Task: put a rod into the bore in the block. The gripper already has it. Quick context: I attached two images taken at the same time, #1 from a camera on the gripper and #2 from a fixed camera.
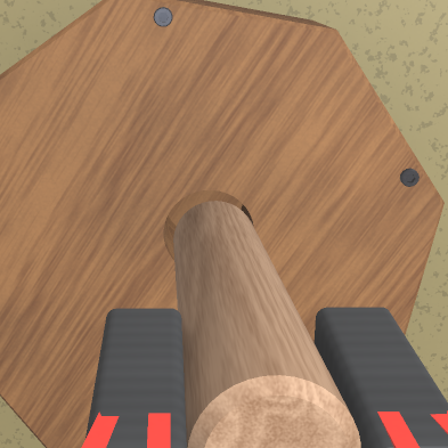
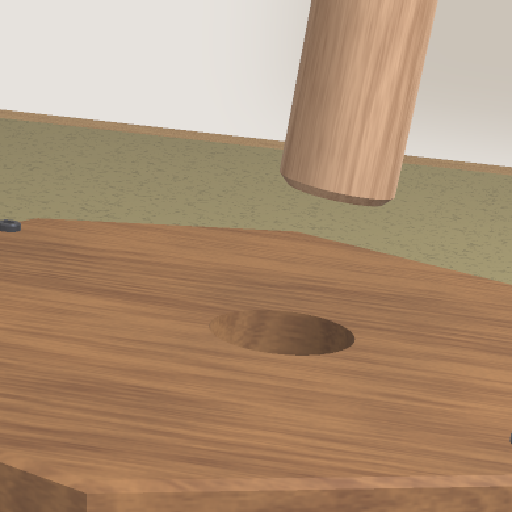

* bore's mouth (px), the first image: [208, 233]
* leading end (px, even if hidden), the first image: [214, 239]
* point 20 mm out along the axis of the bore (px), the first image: [213, 264]
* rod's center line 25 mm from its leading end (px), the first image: [223, 273]
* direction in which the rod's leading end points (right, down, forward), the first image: [-0.01, -0.17, 0.99]
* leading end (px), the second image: [335, 193]
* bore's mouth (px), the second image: [282, 331]
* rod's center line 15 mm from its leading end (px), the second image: [355, 95]
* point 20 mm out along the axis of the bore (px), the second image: [292, 207]
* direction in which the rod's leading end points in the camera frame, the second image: [-0.23, 0.91, 0.34]
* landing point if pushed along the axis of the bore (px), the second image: [322, 330]
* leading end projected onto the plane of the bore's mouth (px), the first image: [208, 207]
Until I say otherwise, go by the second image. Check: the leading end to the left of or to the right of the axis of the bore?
right
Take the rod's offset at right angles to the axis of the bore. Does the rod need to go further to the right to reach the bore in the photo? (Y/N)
N
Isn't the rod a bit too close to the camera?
No
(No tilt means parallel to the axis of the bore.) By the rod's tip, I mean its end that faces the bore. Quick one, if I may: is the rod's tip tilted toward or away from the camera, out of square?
Toward
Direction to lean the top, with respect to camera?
Toward the camera.
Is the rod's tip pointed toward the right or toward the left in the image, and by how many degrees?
Toward the left, 6.0°
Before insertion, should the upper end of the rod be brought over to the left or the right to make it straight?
left
